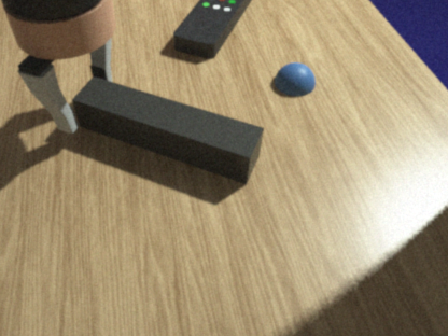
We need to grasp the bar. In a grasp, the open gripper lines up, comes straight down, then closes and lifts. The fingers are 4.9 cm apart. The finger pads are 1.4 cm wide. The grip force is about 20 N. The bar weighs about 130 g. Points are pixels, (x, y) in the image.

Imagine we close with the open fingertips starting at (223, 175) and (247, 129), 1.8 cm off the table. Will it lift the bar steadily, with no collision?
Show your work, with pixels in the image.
Way in: clear.
The fingers overlap it by 1.4 cm from their tips.
Width at the pads: 3.1 cm
Once gripped, the pads press on it head-on.
Weight: about 130 g
Center of mass: (165, 127), 6.1 cm horizontally from the middle of where it's gripped
The pads can hold that.
Answer: Yes
